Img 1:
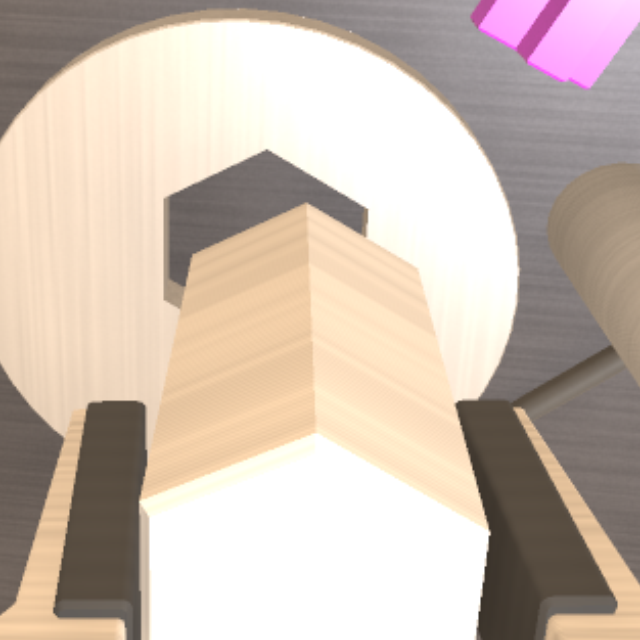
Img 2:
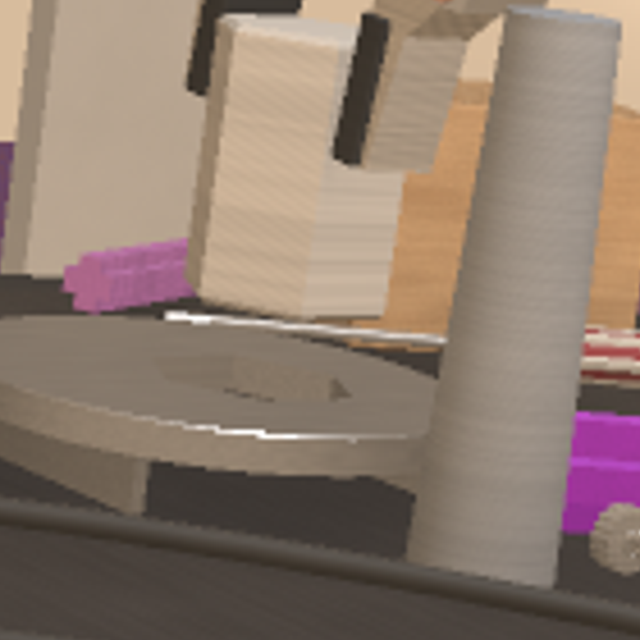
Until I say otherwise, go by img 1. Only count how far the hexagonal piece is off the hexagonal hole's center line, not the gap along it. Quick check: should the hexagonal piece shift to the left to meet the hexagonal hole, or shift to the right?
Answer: It should shift to the left.

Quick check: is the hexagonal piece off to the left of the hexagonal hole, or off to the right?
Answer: It's off to the right.

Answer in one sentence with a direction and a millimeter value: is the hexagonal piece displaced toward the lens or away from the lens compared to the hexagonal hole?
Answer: It is displaced 0.7 mm away from the lens.

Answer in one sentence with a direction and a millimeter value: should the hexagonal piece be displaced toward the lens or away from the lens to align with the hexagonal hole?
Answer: It should be displaced 0.7 mm toward the lens.
